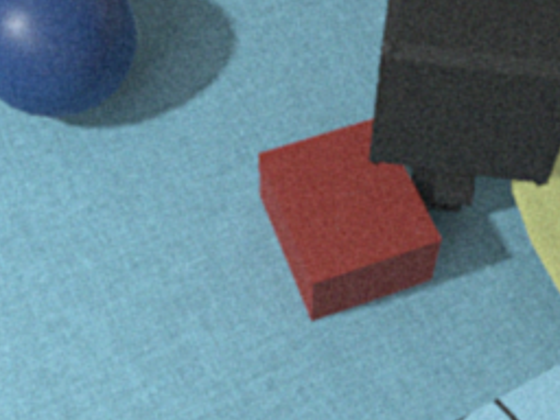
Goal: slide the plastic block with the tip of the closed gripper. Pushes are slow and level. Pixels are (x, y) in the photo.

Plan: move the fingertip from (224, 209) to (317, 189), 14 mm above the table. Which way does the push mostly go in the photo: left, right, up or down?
right

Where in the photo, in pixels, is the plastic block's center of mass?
(345, 217)

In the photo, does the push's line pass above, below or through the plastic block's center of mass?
Above it

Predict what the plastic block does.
It slides, and turns clockwise by about 35° (seen from above).
